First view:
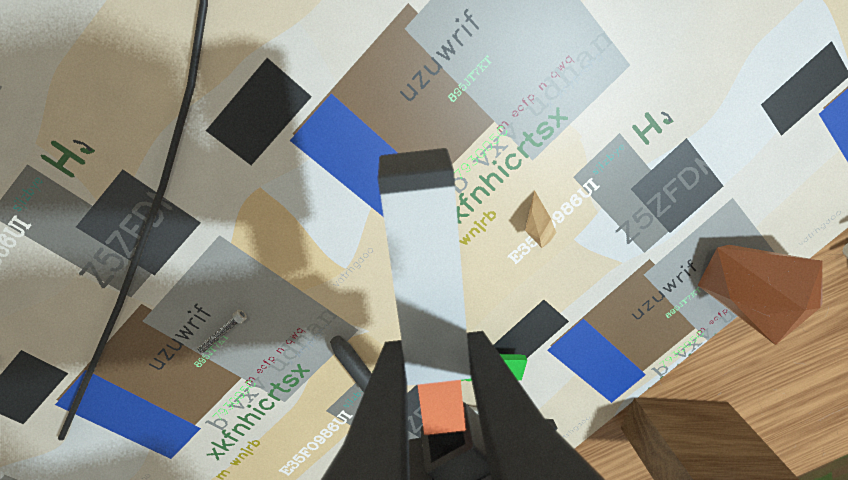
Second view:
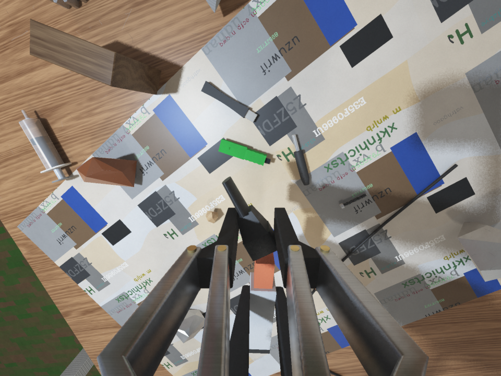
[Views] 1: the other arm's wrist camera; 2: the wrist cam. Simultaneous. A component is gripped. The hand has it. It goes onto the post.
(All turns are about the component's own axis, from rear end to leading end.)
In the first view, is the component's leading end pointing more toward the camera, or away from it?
Toward
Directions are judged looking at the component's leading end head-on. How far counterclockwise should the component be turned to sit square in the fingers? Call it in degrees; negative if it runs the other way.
-2
